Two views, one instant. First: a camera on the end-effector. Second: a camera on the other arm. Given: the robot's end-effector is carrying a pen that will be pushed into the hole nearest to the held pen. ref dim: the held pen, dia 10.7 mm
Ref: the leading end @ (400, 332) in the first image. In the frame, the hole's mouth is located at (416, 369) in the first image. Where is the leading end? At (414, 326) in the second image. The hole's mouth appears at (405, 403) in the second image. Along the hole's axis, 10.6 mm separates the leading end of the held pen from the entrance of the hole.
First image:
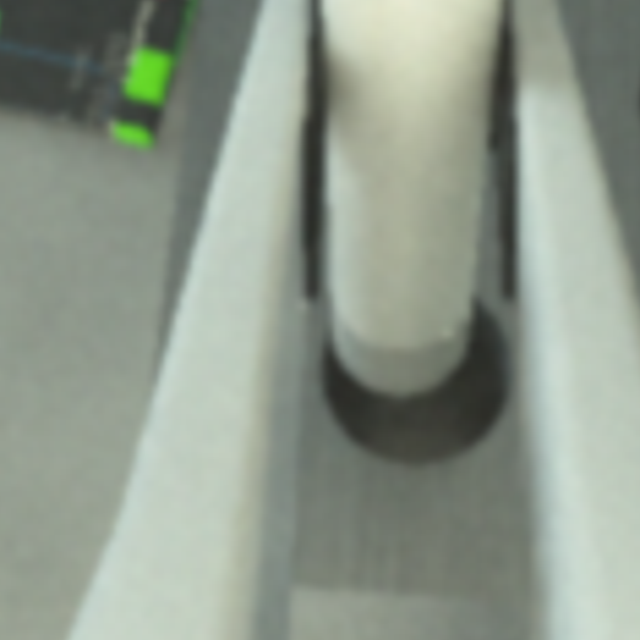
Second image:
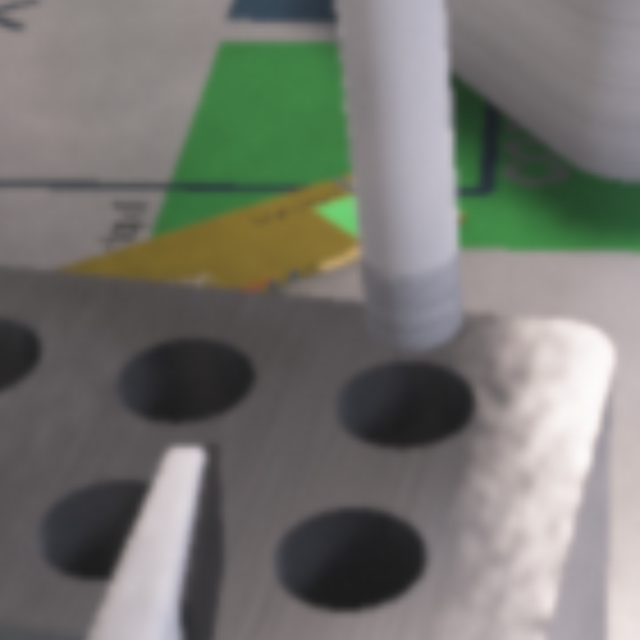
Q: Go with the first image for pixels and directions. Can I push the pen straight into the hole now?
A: Yes. It's lined up and straight, so slide it straight in.
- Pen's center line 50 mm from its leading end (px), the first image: (410, 47)
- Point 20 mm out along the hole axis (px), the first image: (417, 284)
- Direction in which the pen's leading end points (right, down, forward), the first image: [-0.02, 0.52, 0.85]
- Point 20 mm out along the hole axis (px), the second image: (398, 259)
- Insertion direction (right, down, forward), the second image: [0.03, 0.80, 0.60]
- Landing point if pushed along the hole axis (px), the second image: (418, 401)
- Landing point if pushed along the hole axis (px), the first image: (400, 375)
